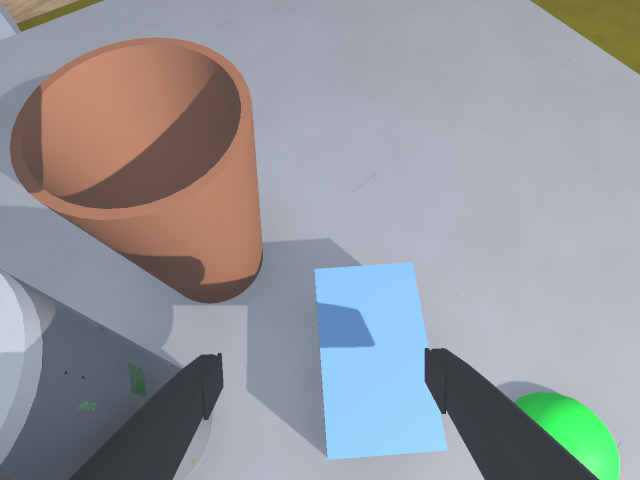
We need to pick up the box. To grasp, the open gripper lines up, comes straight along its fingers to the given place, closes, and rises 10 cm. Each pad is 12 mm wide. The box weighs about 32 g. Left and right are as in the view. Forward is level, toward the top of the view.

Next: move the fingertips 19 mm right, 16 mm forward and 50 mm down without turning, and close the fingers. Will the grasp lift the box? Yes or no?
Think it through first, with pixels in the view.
Open fingertips: [293, 352] and [439, 348]
Their height above the table: 16 mm
Way in: clear.
The fingers overlap it by 35 mm from their tips.
Width at the pads: 42 mm
Once gripped, the pads press on it head-on.
Weight: about 32 g
Center of mass: [369, 360]
The pads can hold that.
Answer: Yes
